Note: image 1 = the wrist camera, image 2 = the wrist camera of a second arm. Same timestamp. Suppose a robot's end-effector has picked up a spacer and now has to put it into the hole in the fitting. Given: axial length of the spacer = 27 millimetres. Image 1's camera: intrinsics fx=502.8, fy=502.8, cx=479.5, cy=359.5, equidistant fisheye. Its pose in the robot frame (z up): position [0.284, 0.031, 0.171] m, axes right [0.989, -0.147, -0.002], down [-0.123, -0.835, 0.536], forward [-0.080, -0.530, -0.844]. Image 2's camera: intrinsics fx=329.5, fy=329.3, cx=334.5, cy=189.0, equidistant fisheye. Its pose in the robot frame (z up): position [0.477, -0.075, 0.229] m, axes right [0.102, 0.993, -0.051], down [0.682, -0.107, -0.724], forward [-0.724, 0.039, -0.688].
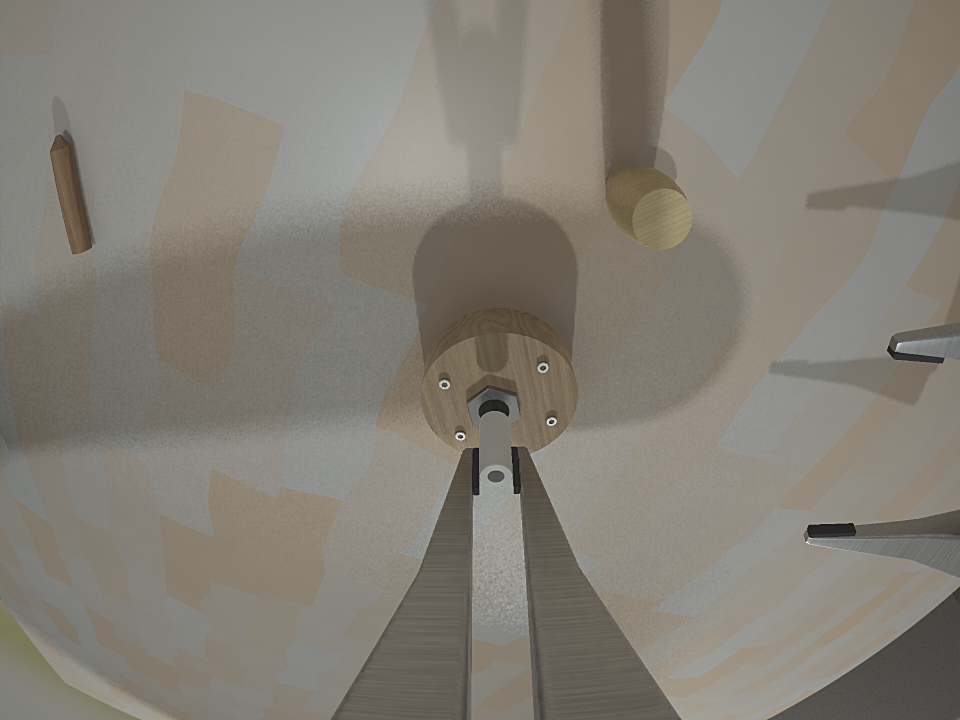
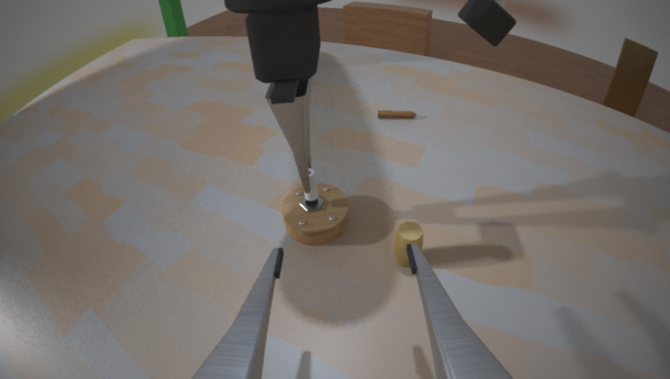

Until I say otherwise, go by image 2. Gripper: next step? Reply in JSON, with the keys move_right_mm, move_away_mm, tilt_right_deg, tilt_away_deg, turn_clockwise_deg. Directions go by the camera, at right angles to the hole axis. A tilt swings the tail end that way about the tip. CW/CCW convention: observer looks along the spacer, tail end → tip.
{"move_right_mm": -0.4, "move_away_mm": 0.1, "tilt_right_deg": 0, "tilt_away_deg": 0, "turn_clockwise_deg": 0}

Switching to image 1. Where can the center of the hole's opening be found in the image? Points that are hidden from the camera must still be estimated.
x=493, y=411

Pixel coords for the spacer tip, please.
x=494, y=422

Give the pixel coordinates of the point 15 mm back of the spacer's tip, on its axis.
x=495, y=450

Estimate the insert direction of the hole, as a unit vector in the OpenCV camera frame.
[0.00, -0.54, 0.84]

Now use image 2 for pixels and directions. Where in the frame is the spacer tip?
x=311, y=196

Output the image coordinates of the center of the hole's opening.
x=311, y=202

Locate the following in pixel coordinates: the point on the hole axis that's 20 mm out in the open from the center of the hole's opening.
x=309, y=185

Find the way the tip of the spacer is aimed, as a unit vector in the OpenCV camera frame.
[0.05, 0.72, 0.69]

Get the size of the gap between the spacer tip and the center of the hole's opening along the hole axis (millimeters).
7.0

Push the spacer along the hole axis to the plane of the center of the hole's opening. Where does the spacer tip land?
x=312, y=201

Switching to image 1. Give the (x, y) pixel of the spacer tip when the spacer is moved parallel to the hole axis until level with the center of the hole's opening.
x=493, y=410

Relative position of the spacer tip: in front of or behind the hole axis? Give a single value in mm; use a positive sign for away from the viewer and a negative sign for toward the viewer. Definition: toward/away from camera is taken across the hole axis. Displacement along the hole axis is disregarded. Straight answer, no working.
-0.4

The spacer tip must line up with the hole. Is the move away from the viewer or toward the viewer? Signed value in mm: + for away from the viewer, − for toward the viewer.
0.4

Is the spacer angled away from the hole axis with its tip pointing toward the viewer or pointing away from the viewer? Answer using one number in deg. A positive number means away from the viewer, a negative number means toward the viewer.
0
